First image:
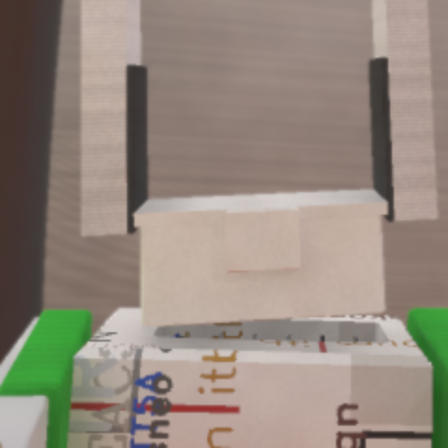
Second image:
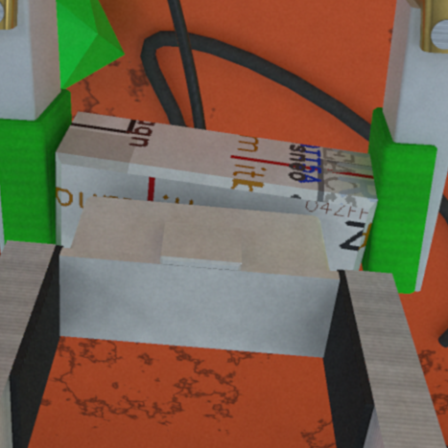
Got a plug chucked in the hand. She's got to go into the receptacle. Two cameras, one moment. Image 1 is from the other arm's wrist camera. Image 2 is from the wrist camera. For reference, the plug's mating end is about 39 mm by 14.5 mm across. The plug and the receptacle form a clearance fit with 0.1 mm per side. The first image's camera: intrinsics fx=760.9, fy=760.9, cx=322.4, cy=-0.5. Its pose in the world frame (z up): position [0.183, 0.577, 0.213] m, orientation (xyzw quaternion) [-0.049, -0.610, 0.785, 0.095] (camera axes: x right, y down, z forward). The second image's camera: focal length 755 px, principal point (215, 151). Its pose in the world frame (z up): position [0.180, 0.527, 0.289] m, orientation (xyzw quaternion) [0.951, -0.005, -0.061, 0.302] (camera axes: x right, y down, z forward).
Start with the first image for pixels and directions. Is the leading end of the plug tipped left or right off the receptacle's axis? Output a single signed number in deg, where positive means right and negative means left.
4

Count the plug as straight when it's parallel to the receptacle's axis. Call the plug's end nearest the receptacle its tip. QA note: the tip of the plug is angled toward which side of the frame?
Right

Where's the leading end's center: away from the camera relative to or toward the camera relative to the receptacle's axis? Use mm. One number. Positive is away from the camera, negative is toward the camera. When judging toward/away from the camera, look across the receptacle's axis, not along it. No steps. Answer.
-5.9

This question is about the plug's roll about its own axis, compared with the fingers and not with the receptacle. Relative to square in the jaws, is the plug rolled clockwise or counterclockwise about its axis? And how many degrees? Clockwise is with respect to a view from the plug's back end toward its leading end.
0°

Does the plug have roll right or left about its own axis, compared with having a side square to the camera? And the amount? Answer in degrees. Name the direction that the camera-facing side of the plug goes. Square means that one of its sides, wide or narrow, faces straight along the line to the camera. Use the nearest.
0°

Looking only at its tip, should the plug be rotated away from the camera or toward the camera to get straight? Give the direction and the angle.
Toward the camera, 4°

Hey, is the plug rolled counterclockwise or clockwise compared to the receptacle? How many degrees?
1° counterclockwise
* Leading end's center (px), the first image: (264, 307)
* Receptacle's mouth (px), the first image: (272, 329)
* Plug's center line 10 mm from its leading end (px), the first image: (263, 246)
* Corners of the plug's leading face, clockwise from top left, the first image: (152, 301), (373, 289), (386, 313), (139, 328)
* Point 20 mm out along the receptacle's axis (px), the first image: (278, 210)
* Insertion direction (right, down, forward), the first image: [-0.04, 0.98, -0.18]
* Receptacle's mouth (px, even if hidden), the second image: (191, 249)
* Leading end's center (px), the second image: (200, 241)
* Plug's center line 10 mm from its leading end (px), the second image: (198, 277)
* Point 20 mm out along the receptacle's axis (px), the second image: (175, 329)
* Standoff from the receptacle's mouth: 4.7 mm
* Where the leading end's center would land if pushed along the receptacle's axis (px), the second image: (203, 224)
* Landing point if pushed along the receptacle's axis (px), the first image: (263, 337)
